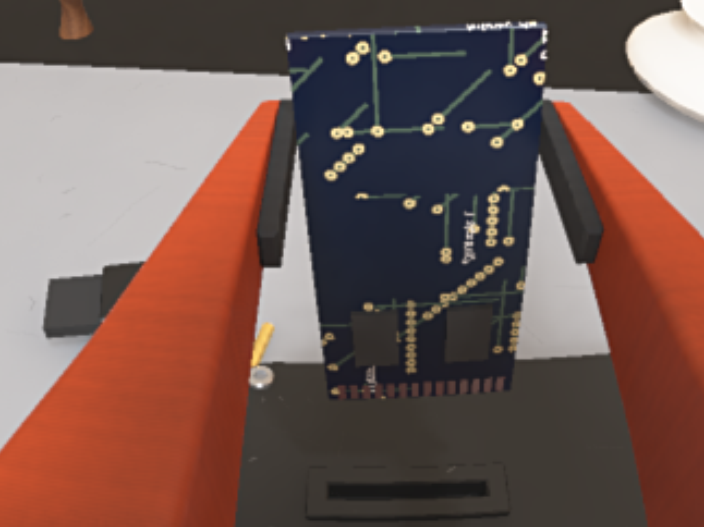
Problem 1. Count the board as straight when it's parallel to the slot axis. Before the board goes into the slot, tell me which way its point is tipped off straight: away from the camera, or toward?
Toward
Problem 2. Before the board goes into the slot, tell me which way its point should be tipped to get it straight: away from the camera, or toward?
Away
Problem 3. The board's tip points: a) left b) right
b
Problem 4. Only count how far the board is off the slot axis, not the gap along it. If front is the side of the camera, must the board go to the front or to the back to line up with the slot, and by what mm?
To the front, 1.6 mm.
